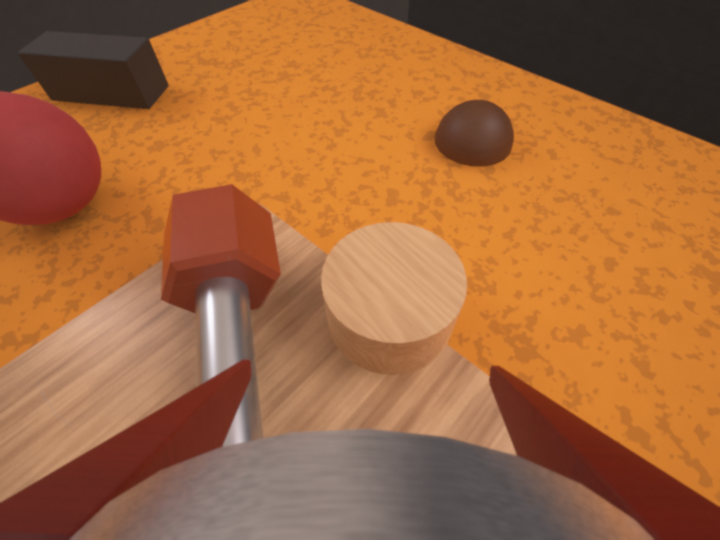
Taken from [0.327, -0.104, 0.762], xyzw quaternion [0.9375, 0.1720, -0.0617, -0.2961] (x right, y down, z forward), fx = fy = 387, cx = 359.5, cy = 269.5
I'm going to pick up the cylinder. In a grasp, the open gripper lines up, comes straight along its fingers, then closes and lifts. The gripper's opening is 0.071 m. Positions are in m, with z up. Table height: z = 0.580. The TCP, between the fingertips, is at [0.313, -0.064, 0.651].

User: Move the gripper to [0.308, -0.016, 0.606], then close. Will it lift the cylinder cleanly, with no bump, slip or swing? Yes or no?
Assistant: Yes

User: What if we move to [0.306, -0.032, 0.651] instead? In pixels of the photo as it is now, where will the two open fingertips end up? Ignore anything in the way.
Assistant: [280, 279] and [486, 283]

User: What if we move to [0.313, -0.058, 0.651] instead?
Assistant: [260, 350] and [493, 355]

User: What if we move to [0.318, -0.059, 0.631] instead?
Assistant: [285, 381] and [493, 386]

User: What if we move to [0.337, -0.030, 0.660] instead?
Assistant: [365, 284] and [595, 288]
